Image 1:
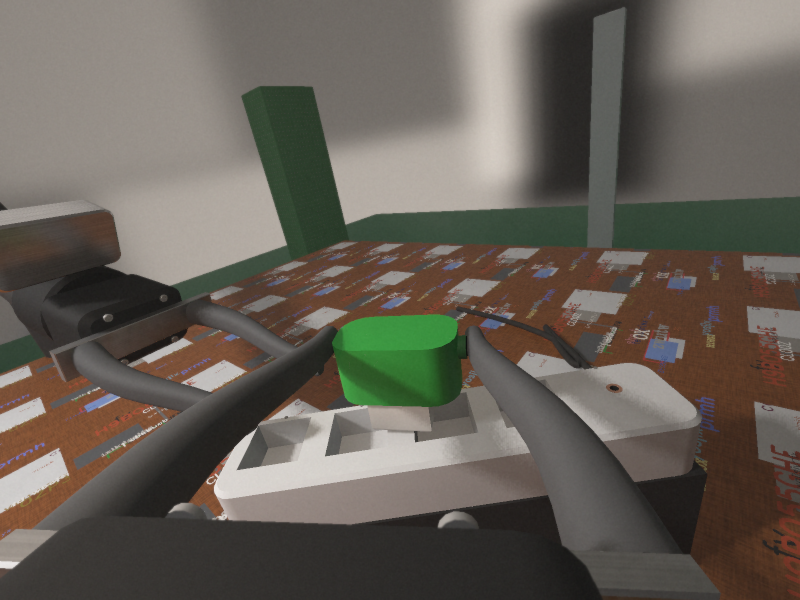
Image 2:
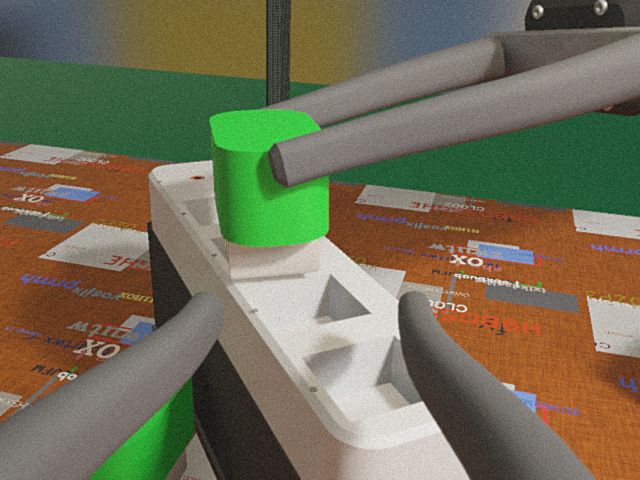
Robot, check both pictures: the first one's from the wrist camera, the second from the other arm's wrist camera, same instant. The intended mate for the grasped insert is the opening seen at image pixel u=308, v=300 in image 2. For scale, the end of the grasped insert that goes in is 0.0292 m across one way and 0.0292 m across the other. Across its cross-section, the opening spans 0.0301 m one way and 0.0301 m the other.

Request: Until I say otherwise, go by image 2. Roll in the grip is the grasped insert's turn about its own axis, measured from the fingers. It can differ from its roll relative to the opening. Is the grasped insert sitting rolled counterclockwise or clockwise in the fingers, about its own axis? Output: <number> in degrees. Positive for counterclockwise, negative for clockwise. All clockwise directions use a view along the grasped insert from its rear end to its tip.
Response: -9
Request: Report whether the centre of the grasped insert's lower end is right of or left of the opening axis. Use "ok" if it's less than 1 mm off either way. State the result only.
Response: Left
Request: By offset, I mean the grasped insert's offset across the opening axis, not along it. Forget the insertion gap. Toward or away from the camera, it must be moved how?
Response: Toward the camera
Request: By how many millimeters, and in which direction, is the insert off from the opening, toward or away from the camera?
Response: 23.0 mm away from the camera
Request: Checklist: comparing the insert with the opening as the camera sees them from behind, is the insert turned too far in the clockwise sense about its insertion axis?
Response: Yes
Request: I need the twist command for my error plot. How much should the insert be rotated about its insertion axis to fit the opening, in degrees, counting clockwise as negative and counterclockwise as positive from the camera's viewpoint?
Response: 13°
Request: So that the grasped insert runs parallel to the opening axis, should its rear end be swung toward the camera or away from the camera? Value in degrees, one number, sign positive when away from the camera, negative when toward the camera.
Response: -1
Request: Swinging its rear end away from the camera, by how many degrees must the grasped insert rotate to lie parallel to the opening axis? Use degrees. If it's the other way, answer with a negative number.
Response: -1
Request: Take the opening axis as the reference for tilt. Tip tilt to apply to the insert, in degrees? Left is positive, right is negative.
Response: +2°
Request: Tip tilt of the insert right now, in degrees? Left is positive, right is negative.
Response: -2°
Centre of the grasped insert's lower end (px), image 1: (407, 410)
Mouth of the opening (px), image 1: (358, 428)
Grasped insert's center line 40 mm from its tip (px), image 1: (396, 342)
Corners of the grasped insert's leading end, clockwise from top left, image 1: (388, 393), (437, 394), (430, 431), (374, 429)
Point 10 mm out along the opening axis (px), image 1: (354, 413)
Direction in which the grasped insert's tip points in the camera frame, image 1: [0.14, 0.92, 0.37]
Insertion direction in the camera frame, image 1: [0.17, 0.91, 0.38]
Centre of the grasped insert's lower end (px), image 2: (269, 258)
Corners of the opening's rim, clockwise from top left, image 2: (247, 288), (330, 273), (372, 313), (282, 333)
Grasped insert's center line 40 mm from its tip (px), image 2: (266, 146)
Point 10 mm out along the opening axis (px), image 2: (308, 272)
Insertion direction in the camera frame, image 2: [-0.03, 0.91, 0.40]
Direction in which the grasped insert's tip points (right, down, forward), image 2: [0.00, 0.92, 0.38]
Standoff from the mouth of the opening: 3.8 mm
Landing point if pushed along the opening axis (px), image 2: (269, 268)
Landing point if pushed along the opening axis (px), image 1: (409, 416)
